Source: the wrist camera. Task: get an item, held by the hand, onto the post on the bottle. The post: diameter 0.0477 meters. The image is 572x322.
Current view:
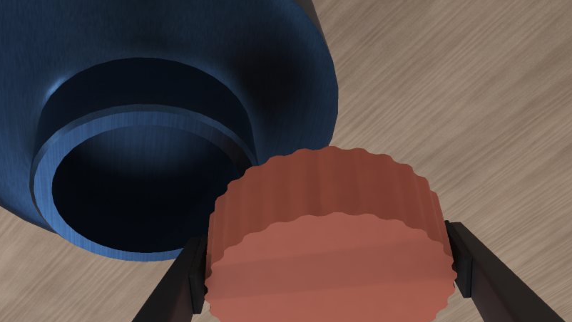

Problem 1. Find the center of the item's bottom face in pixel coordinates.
(325, 230)
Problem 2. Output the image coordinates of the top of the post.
(150, 195)
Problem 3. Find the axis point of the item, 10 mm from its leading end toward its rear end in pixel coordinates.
(328, 265)
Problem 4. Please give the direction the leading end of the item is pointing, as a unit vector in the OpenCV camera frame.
[-0.05, -0.75, 0.66]
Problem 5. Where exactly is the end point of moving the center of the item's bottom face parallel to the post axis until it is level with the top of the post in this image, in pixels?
(322, 215)
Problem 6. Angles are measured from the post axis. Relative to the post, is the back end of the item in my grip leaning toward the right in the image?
No
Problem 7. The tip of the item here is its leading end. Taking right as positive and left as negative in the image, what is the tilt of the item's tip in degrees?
8°
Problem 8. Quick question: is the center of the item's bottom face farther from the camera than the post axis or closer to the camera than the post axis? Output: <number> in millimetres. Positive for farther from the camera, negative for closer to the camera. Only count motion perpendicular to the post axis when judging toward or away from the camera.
+14.8
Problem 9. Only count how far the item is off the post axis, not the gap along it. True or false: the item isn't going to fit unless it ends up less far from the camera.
True
